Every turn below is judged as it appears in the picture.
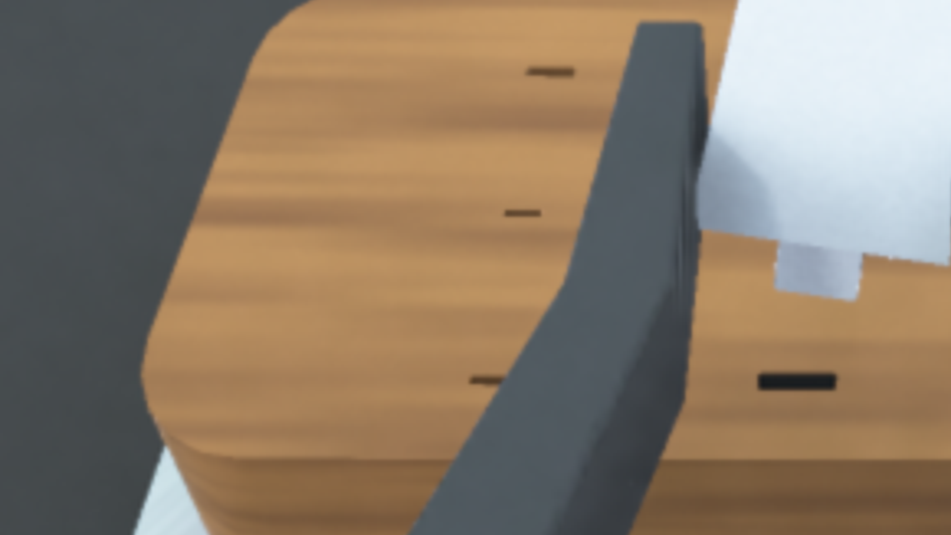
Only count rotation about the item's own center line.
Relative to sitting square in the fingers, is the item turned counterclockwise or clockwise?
Clockwise
